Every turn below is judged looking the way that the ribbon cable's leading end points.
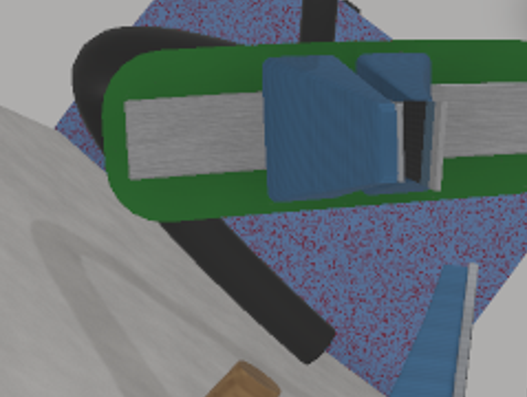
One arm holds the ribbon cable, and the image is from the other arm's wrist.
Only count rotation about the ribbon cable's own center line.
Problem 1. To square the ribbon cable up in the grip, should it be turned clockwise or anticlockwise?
Clockwise
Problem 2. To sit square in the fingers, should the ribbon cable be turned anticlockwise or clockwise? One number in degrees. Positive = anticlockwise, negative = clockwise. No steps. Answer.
-6
